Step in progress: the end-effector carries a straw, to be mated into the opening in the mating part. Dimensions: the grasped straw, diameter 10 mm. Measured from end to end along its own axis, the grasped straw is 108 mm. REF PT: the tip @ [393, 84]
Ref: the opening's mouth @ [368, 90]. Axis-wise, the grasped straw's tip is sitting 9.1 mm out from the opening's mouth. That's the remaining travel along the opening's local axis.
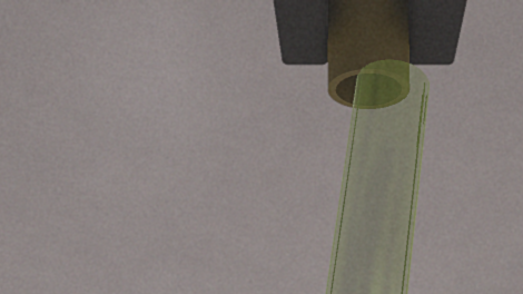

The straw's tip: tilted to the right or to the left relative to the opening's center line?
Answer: right
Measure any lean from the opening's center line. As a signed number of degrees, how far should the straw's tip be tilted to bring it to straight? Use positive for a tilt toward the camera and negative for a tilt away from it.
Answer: +9°
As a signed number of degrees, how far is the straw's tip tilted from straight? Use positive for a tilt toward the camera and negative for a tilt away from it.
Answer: -9°
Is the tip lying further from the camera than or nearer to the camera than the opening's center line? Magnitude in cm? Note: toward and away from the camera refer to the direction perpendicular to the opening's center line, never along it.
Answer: 1.89 cm nearer
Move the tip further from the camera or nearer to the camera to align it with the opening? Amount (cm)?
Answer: 1.89 cm further
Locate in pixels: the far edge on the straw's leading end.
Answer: [391, 106]
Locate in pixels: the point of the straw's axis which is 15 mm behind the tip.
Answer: [380, 181]
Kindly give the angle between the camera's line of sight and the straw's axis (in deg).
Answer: 53
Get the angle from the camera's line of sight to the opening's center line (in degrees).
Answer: 62
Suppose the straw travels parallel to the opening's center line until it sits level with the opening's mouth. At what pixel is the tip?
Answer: [392, 22]
